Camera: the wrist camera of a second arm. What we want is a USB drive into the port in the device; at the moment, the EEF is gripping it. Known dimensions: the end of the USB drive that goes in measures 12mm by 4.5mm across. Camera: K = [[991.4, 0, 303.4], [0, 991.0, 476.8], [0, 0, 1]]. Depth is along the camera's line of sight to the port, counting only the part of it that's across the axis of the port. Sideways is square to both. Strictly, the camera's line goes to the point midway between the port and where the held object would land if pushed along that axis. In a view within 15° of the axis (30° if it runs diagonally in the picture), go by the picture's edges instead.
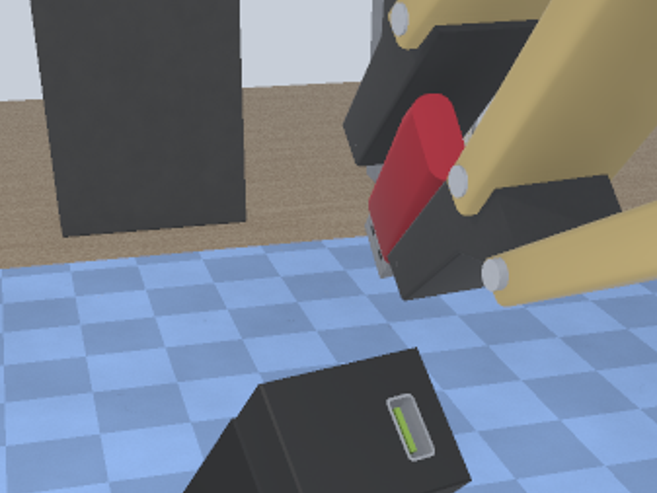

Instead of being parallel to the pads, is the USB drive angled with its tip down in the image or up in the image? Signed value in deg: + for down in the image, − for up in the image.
-6
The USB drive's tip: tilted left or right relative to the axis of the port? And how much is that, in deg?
right, 1°
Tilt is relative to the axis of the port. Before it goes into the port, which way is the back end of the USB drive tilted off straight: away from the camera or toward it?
The back end is tilted 17° toward the camera.
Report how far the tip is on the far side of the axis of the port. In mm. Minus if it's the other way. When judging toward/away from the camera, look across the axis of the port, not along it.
+24.9
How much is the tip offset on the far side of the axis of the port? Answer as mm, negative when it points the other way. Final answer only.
+24.9
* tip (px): (382, 249)
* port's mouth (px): (410, 427)
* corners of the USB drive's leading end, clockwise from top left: (363, 225), (384, 220), (400, 274), (379, 279)
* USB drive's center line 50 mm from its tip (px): (438, 140)
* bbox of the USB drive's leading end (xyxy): [363, 220, 400, 279]
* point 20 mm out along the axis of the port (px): (455, 387)
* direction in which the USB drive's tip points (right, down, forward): [-0.10, 0.11, 0.99]
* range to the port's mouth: 20.0 cm
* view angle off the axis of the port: 32°
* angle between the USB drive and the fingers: 15°
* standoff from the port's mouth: 4.0 mm
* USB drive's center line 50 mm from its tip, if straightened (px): (498, 89)
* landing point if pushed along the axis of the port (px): (374, 259)
